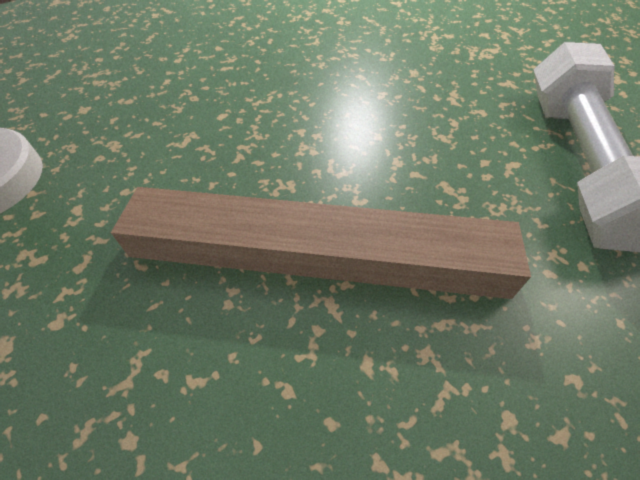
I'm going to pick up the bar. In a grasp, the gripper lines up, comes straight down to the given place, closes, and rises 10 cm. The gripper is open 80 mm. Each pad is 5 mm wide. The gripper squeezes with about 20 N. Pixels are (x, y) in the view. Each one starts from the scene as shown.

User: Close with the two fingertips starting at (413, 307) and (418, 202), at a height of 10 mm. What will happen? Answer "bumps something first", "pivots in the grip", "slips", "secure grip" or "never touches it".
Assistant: secure grip

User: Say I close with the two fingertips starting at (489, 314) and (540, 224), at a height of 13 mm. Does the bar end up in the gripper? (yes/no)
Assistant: no

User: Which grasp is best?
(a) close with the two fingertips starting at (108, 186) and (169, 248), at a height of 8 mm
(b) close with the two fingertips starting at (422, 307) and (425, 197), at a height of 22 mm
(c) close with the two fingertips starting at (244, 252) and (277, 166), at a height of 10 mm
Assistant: (b)

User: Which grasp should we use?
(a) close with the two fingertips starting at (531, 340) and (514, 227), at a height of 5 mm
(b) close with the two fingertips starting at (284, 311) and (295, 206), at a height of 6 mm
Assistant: (b)

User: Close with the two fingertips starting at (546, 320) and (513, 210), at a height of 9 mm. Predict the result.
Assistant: The fingers miss it, and close on air.
